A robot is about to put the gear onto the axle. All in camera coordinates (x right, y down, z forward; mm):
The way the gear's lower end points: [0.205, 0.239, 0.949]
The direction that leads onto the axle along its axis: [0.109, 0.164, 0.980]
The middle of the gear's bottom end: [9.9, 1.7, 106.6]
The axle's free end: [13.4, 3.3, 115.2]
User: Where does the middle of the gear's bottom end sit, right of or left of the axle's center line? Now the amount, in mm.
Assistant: left, 2.5 mm

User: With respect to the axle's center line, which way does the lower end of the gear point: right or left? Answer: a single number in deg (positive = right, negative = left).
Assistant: +6

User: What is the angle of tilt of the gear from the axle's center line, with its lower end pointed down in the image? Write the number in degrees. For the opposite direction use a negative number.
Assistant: +5
